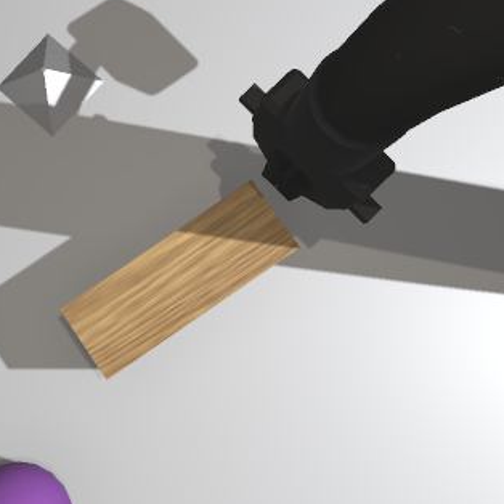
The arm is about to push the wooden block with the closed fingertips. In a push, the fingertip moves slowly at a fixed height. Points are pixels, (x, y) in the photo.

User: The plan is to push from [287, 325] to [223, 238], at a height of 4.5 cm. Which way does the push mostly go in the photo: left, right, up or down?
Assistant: up

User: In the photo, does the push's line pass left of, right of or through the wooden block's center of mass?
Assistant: Right of it

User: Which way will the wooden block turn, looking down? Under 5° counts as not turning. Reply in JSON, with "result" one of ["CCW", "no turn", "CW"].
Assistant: {"result": "CCW"}
